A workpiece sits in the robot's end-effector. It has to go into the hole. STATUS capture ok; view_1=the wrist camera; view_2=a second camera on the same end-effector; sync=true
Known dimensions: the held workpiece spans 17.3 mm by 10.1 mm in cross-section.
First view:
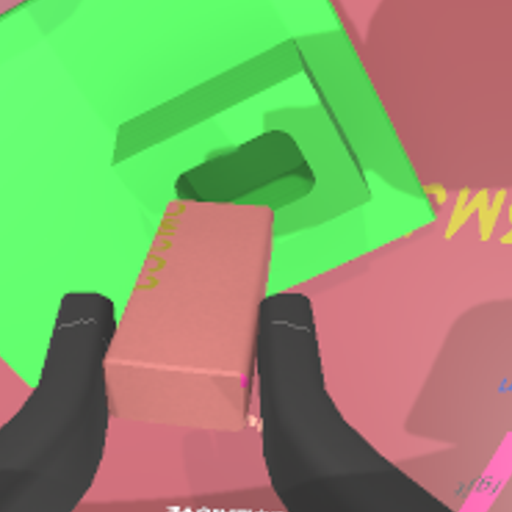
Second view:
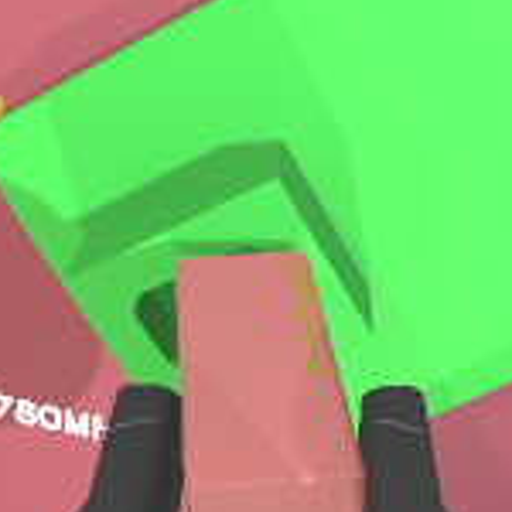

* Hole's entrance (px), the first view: [245, 184]
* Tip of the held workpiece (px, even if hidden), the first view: [220, 228]
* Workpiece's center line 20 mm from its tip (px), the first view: [201, 298]
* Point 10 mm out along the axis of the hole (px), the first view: [249, 219]
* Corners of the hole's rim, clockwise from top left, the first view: [166, 180], [284, 123], [322, 188], [208, 240]
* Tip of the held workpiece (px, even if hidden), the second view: [243, 284]
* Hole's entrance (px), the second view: [216, 311]
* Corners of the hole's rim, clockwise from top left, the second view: [124, 301], [257, 239], [309, 320], [178, 377]
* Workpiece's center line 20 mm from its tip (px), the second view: [257, 381]
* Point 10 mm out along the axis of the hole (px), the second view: [207, 350]
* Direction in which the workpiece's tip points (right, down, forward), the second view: [-0.14, -0.35, 0.93]
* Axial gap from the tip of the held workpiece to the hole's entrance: 3.5 mm
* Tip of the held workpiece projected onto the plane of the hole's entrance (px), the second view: [245, 272]
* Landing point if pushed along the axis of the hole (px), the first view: [219, 216]
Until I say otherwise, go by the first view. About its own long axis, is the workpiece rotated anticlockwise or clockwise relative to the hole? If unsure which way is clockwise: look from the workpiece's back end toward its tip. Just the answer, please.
Clockwise
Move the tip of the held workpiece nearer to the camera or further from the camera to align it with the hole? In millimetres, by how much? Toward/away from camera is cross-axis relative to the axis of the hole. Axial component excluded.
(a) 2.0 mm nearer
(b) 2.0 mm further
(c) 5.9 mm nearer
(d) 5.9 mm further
c
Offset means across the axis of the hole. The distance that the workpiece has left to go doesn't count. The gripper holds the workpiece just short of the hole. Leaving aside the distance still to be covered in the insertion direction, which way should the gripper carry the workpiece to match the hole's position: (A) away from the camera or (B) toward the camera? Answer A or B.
B
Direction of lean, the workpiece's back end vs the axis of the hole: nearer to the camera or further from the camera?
Nearer
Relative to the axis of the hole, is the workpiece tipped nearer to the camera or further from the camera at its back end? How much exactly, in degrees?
6° nearer
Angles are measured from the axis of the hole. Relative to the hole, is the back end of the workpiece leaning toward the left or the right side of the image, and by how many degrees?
Toward the left side, 9 degrees
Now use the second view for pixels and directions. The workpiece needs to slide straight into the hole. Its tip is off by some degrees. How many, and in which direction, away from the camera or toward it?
3 degrees, toward the camera.
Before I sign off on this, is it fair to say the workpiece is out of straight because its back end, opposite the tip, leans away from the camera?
Yes
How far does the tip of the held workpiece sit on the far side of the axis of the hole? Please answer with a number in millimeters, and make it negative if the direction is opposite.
-7.0
